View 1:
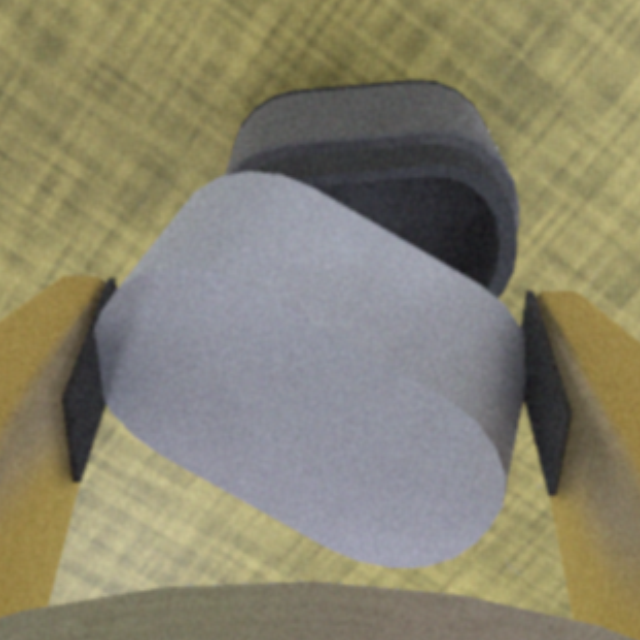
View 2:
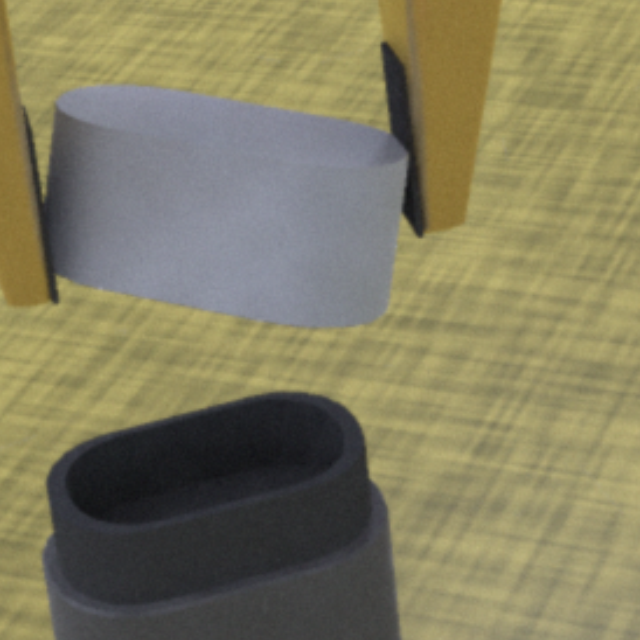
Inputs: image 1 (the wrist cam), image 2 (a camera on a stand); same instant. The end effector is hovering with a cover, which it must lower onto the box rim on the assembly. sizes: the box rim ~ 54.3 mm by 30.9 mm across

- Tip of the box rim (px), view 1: [368, 254]
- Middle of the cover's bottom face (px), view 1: [344, 317]
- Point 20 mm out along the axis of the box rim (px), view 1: [371, 297]
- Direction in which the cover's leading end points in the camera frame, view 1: [0.26, -0.57, 0.78]
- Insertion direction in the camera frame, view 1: [0.00, -0.42, 0.91]
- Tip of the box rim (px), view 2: [205, 460]
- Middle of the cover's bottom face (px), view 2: [213, 280]
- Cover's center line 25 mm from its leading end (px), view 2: [231, 131]
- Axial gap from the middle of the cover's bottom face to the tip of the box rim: 36.0 mm
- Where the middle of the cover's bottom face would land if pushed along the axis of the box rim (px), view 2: [236, 466]
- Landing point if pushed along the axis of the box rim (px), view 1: [343, 234]
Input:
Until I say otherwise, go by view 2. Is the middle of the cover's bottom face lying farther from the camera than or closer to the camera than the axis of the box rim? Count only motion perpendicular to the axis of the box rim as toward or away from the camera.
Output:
Closer
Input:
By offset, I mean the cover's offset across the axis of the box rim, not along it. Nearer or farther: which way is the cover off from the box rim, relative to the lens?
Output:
Nearer
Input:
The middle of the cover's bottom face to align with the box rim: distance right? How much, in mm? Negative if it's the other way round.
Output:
-5.0
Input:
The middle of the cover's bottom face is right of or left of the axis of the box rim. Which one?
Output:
Right
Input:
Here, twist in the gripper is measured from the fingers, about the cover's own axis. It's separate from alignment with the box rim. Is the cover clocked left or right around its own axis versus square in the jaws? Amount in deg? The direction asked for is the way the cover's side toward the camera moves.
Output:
Left, 24.0°
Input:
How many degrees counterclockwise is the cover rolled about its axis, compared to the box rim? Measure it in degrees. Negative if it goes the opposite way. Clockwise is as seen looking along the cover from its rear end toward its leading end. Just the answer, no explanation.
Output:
-32.5
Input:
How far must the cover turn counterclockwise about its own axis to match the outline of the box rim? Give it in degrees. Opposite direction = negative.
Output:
32.5
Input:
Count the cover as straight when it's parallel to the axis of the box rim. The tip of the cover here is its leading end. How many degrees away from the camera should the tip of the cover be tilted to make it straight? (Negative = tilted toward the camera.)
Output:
12.8°
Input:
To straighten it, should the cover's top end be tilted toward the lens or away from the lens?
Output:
Toward the lens, 12.8 degrees.
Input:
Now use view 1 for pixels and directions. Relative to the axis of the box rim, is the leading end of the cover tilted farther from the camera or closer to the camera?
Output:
Closer
